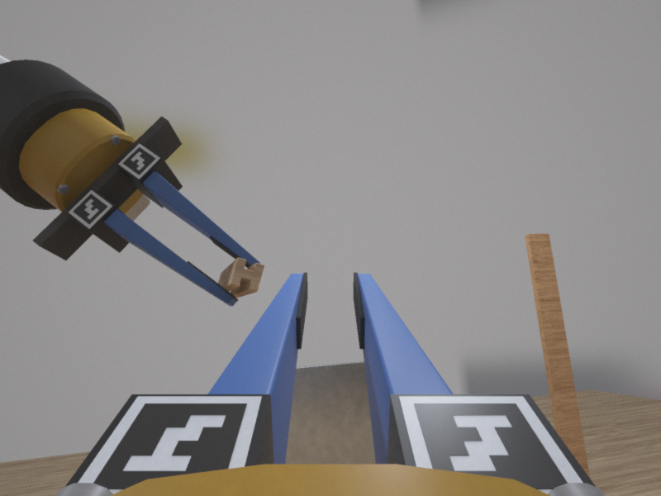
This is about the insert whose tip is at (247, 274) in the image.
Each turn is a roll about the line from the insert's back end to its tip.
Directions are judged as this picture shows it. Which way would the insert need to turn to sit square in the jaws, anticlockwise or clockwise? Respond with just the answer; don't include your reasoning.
clockwise

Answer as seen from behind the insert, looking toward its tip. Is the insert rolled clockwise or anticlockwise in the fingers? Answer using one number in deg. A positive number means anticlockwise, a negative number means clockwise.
-23
